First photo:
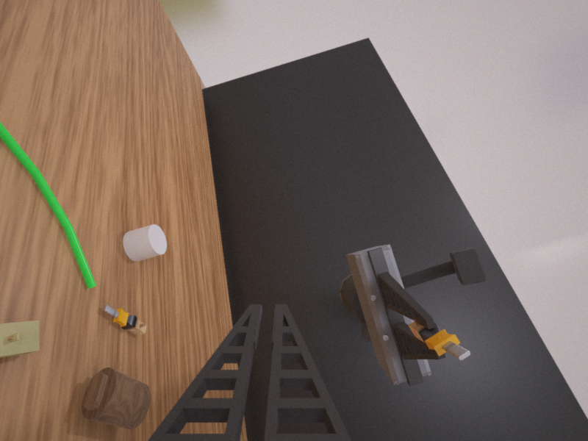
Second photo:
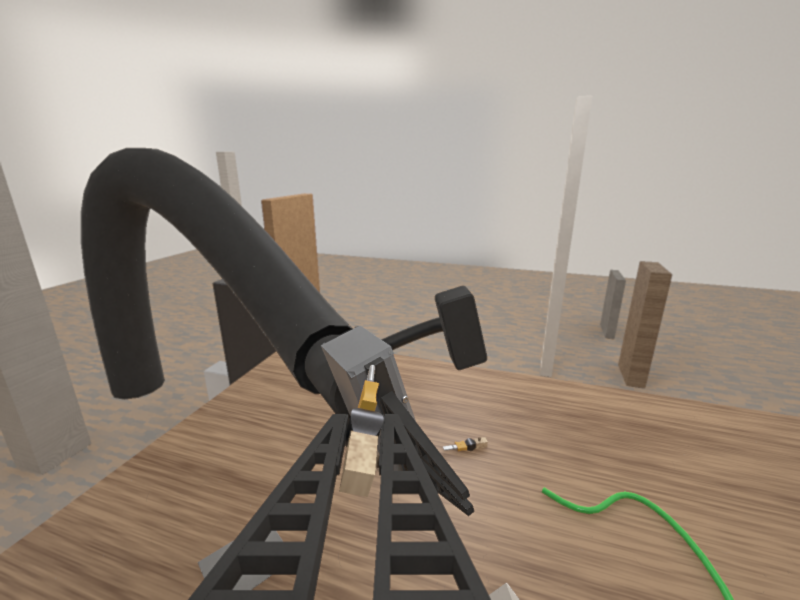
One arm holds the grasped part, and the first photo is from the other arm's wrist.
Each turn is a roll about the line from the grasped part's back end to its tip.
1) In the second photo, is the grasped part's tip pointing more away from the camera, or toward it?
Away
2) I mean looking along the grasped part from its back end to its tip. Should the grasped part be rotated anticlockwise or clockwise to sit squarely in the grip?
Anticlockwise
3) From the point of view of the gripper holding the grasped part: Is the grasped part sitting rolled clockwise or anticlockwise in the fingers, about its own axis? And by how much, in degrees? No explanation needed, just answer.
15° clockwise
